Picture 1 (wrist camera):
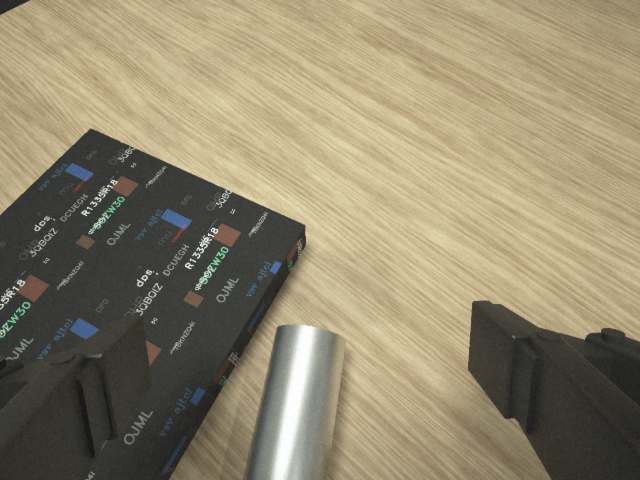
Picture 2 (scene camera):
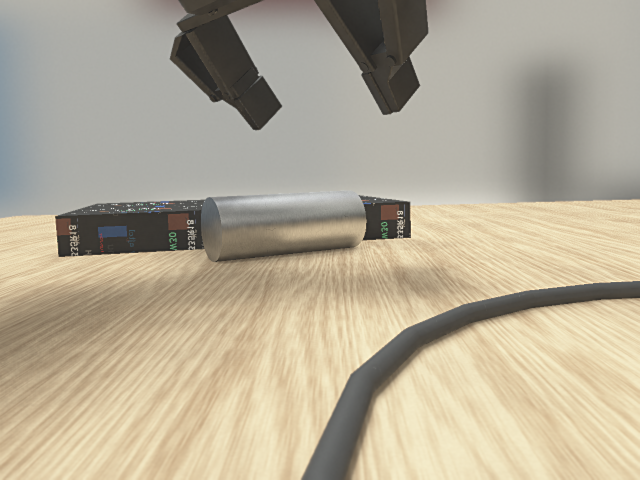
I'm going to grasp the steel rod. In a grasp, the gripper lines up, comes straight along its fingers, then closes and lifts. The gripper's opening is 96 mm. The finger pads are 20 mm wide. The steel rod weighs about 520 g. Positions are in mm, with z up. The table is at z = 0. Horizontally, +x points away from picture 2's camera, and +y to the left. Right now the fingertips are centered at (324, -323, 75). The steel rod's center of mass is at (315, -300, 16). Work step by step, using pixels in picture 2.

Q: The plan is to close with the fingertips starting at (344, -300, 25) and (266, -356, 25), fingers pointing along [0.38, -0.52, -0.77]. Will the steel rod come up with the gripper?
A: Open fingertips: (287, 203) and (405, 209)
Their height above the table: 25 mm
Way in: clear.
The fingers overlap it by 17 mm from their tips.
Width at the pads: 31 mm
Once gripped, the pads press on it about 15° from head-on.
Weight: about 520 g
Center of mass: (285, 223)
The pads can hold that.
Answer: Yes.
